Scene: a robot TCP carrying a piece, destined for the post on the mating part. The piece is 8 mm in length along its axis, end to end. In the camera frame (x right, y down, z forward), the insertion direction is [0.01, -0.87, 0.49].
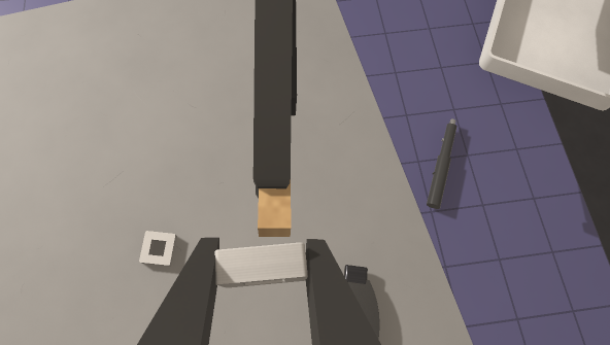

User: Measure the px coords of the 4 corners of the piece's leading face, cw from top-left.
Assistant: (214, 249), (304, 241), (302, 251), (225, 258)
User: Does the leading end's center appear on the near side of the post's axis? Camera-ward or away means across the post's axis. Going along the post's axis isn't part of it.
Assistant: Yes
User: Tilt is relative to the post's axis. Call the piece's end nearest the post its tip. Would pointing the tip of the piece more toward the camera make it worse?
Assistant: Yes
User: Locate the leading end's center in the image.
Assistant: (261, 250)
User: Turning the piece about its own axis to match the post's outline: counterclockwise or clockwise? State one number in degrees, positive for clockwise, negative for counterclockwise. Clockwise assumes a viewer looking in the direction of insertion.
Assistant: 2
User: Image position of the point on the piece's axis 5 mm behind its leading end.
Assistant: (263, 271)
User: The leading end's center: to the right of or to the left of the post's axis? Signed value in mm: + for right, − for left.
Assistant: -3
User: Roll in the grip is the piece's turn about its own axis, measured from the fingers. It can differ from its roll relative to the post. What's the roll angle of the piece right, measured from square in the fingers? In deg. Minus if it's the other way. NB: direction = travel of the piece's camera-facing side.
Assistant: -3
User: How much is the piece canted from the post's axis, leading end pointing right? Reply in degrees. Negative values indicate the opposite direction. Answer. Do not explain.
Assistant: -5
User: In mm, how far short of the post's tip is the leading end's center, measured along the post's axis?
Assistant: 9 mm
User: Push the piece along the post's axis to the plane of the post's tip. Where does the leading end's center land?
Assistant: (262, 214)
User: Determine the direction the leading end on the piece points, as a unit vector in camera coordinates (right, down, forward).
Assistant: [-0.08, -0.92, 0.38]
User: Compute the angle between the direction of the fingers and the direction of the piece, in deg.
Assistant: 49°
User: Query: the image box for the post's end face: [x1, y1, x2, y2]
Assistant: [257, 228, 290, 236]
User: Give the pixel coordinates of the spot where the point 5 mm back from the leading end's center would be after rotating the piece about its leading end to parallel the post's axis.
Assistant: (261, 270)
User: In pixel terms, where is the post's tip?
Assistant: (274, 232)
